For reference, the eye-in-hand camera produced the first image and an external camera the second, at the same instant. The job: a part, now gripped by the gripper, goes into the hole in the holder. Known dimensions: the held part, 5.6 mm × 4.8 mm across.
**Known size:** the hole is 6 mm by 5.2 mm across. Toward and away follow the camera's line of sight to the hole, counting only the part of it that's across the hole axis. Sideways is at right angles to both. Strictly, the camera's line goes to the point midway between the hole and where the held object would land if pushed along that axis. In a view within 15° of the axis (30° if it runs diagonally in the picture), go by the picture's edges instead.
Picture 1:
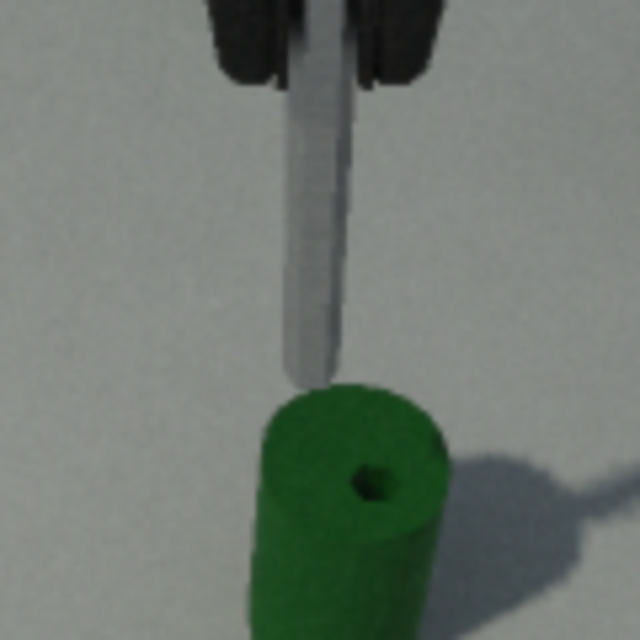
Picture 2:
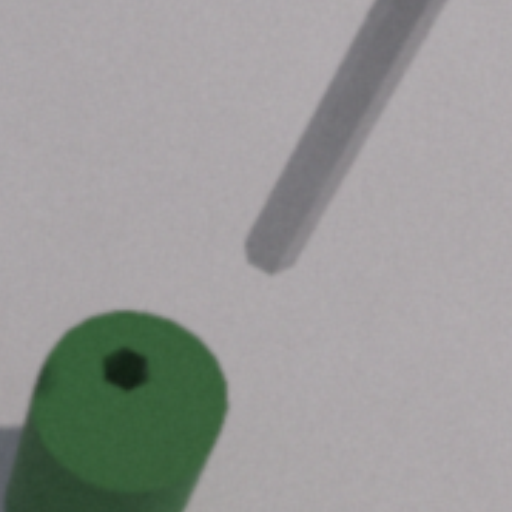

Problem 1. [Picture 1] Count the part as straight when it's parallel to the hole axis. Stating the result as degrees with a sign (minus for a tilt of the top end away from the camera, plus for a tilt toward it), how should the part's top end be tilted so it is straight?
-10.2°
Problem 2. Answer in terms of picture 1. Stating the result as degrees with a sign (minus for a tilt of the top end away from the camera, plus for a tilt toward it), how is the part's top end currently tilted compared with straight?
+10.2°
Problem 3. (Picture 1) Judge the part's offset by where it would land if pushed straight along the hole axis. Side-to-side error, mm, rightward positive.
-8 mm
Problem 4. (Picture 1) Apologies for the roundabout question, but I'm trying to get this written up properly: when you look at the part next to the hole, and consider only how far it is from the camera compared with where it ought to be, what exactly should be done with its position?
Move it farther from the camera
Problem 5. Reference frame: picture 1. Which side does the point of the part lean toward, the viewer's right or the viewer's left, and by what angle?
The viewer's right, 2.0°
